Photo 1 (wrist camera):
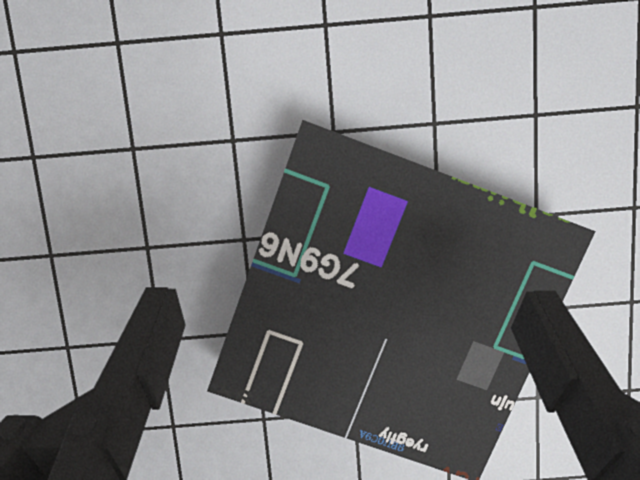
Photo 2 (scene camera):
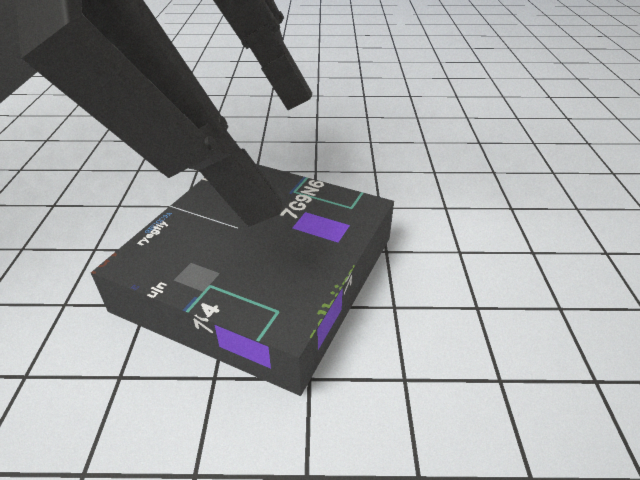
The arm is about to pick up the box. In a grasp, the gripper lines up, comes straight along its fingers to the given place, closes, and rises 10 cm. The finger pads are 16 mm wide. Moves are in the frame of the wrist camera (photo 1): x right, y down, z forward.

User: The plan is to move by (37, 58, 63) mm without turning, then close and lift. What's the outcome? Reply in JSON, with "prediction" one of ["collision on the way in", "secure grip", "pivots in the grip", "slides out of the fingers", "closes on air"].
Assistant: {"prediction": "collision on the way in"}

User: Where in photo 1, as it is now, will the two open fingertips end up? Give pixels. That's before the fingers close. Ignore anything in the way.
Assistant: (310, 415) and (537, 417)
